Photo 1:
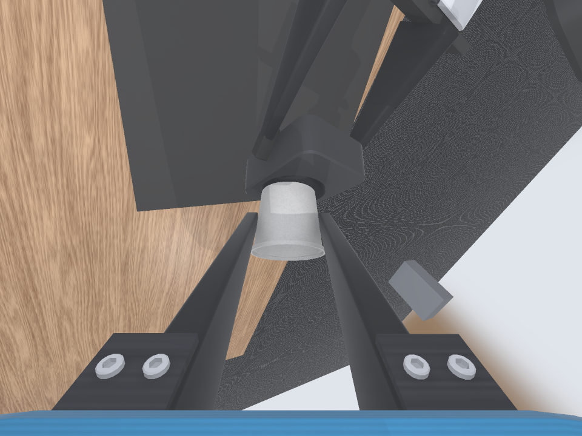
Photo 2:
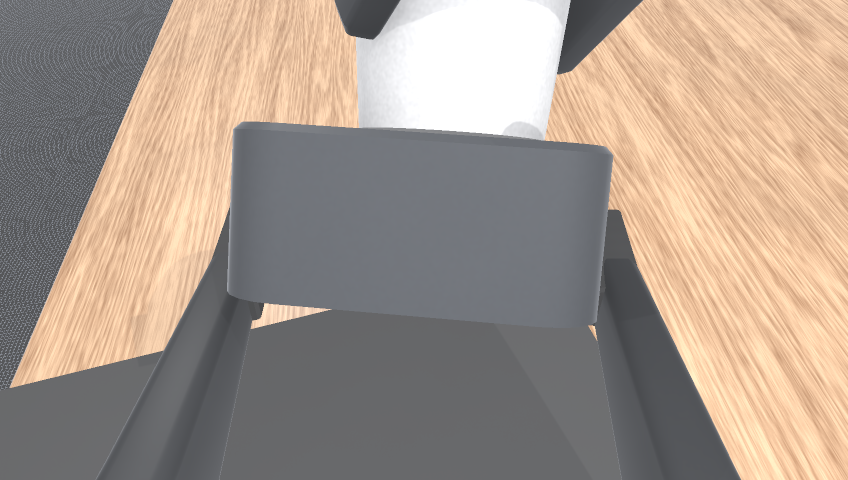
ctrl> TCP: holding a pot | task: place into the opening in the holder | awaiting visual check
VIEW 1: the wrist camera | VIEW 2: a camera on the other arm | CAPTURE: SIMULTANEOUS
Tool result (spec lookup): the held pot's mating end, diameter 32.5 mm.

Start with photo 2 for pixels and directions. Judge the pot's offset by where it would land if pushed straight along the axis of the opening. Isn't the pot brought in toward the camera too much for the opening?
No
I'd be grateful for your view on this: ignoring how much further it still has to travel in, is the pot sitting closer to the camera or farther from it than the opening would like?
farther
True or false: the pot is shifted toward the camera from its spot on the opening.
False
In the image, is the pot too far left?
No
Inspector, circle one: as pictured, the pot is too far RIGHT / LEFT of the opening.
Right
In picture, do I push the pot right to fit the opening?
No
